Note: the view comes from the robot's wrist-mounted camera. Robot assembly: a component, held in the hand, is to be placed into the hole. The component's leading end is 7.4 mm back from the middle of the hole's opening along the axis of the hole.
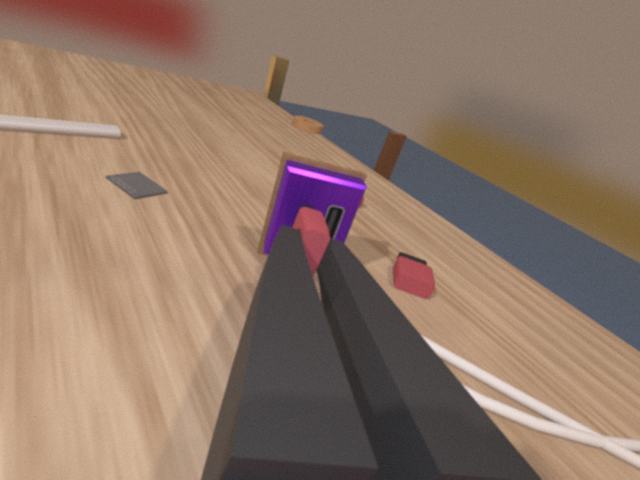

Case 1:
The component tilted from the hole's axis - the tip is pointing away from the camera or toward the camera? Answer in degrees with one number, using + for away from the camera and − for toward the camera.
+3

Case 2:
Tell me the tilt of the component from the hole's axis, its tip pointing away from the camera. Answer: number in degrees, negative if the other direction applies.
+3
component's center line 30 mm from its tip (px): [308, 249]
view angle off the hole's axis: 31°
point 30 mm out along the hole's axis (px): [340, 254]

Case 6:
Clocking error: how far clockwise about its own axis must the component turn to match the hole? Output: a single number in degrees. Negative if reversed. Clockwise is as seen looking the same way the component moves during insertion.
-5

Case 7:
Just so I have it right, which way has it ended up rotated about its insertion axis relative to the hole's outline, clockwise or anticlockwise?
Clockwise
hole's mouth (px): [331, 224]
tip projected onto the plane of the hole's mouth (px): [300, 215]

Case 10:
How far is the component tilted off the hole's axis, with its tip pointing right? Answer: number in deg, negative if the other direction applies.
-2
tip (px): [301, 221]

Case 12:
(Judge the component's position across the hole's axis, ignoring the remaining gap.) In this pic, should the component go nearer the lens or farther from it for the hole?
Farther

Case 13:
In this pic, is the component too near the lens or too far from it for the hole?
Too near
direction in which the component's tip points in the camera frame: [-0.15, -0.47, 0.87]
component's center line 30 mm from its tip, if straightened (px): [307, 253]
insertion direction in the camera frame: [-0.13, -0.52, 0.84]

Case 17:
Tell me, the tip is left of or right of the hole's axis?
left
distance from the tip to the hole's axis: 18.5 mm
